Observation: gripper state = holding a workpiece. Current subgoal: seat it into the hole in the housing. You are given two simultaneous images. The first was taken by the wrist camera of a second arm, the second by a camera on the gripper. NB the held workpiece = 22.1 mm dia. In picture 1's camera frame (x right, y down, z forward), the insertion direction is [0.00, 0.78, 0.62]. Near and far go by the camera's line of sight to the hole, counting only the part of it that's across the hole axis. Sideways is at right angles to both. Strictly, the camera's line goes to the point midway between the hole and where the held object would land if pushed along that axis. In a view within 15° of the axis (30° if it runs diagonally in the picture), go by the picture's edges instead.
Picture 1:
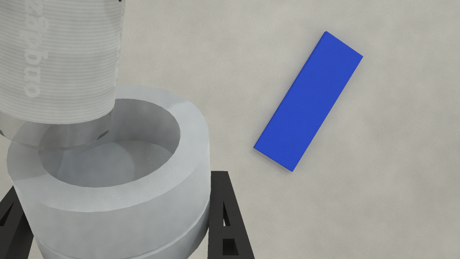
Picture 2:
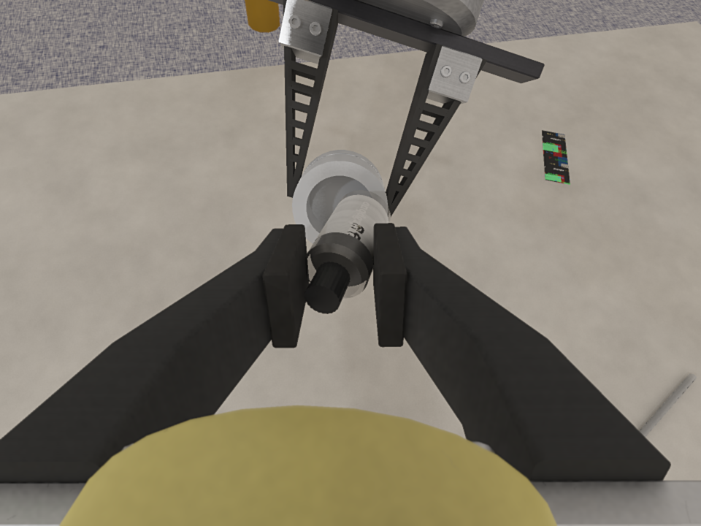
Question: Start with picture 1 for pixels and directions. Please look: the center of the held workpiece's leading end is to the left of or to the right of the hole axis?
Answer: left
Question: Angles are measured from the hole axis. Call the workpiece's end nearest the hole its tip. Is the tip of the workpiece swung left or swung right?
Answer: It's swung left.
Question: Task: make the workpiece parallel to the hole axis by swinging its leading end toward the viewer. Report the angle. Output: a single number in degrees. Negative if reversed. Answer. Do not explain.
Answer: -7.1
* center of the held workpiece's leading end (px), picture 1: (52, 127)
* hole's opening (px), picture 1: (111, 137)
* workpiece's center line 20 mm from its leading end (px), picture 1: (57, 26)
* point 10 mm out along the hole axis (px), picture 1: (102, 97)
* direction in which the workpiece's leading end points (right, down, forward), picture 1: [-0.20, 0.88, 0.43]
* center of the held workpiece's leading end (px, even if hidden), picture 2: (364, 212)
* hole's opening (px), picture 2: (340, 209)
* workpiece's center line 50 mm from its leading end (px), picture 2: (327, 288)
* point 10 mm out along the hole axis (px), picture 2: (339, 217)
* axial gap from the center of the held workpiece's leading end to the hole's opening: 5.1 mm
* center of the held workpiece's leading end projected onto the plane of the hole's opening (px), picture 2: (364, 208)
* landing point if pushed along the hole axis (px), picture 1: (58, 147)
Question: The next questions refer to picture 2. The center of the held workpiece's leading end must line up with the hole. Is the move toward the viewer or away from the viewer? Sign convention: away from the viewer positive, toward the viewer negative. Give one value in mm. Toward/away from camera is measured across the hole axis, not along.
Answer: 0.3
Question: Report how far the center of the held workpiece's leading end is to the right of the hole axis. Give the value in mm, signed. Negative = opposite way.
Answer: 10.3
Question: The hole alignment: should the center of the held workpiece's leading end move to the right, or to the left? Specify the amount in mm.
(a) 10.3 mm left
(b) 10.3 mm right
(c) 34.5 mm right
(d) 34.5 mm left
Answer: a
